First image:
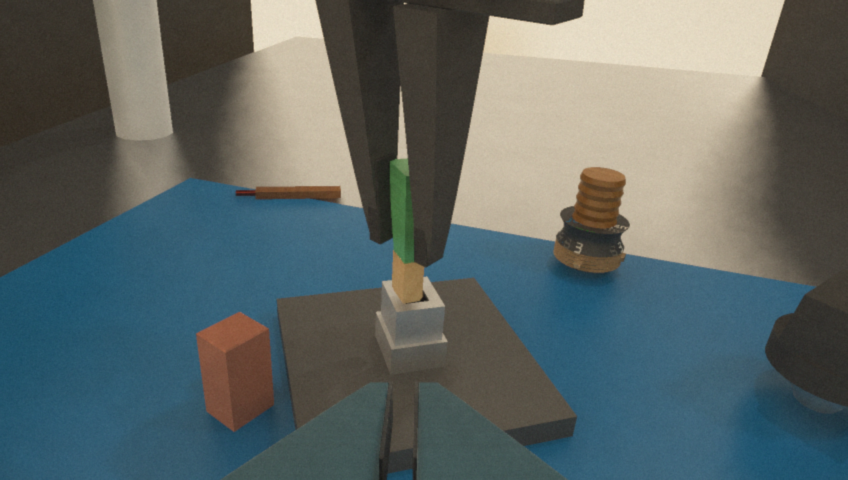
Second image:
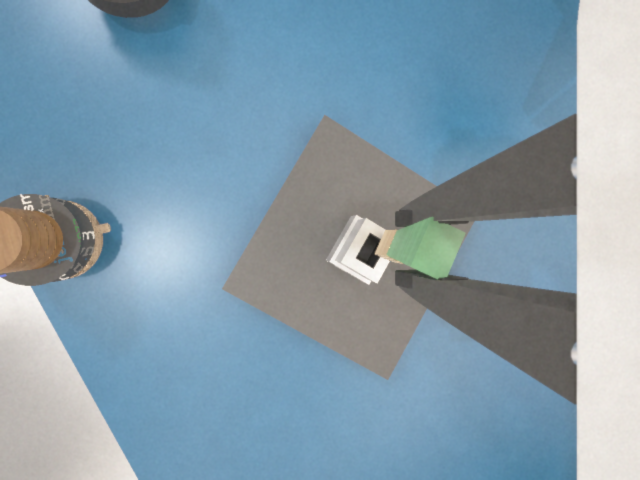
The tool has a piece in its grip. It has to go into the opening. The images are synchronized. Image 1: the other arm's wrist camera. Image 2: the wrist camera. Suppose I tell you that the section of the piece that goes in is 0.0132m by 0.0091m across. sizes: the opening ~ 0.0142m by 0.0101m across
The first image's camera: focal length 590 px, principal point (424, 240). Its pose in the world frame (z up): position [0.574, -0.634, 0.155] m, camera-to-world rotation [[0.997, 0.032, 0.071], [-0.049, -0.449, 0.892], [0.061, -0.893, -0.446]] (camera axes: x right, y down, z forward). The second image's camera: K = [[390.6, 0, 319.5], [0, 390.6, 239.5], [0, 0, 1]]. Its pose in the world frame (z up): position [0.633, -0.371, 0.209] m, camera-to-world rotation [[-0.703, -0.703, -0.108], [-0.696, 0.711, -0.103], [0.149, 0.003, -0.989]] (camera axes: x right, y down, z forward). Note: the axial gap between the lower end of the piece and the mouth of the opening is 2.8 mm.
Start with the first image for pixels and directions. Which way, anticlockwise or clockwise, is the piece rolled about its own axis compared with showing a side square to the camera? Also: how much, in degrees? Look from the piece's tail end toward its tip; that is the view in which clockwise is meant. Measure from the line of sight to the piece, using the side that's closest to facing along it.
Anticlockwise, 23.5°
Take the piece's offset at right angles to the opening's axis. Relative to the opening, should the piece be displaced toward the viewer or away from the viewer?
Away from the viewer
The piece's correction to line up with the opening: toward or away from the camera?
Away
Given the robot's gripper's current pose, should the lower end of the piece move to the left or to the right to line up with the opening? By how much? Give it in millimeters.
Right, 2.6 mm
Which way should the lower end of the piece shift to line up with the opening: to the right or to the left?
Right
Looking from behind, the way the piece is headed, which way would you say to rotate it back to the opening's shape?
Clockwise.
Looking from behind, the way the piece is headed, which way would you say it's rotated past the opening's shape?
Counterclockwise.
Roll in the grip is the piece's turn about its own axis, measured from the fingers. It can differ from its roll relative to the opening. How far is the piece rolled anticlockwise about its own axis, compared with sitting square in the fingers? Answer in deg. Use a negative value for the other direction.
-24.1
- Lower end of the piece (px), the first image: (406, 295)
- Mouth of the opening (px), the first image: (412, 293)
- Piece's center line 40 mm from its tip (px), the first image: (411, 212)
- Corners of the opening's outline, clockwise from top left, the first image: (397, 286), (418, 284), (428, 300), (406, 303)
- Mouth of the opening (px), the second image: (371, 250)
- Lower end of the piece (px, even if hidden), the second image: (386, 245)
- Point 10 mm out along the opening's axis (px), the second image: (377, 251)
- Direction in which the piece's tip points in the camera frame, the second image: [-0.14, -0.01, 0.99]
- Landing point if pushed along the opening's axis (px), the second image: (384, 245)
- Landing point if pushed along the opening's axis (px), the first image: (406, 301)
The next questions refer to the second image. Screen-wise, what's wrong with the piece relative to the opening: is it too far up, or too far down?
It's too far up on the screen.
